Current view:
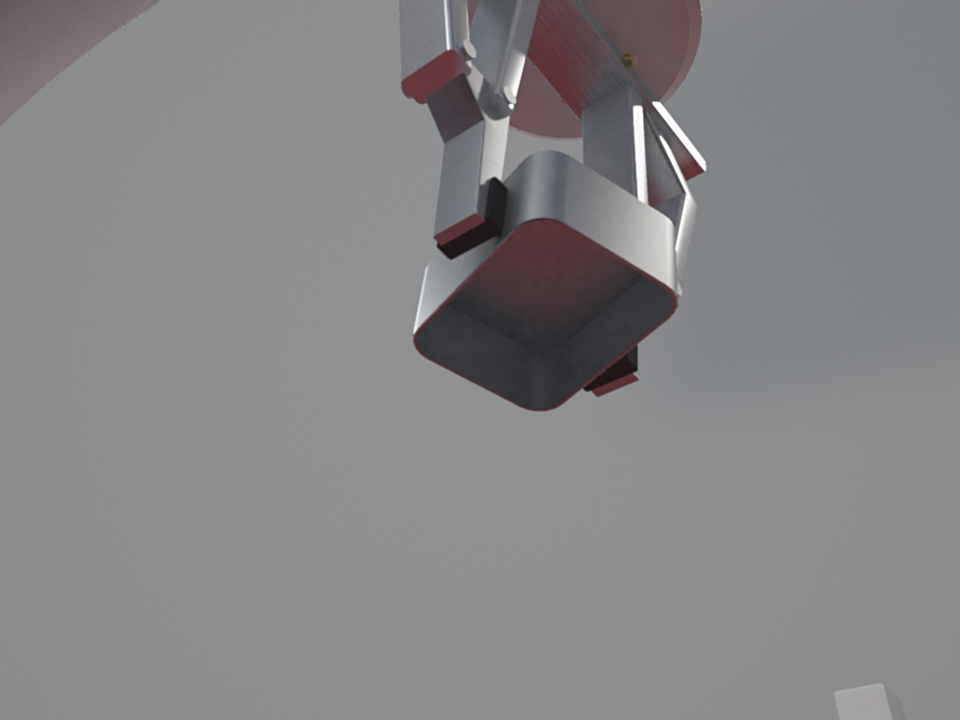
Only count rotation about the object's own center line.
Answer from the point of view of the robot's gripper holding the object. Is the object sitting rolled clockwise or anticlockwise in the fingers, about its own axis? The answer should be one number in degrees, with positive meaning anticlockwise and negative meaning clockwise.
-17
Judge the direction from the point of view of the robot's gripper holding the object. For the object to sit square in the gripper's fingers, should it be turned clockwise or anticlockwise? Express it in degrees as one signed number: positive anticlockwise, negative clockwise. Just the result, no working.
17
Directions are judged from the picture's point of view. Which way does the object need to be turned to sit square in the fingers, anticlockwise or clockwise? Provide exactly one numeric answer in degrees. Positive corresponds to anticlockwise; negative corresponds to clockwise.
-17
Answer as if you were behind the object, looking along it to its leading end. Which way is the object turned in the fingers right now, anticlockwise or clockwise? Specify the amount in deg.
17° clockwise
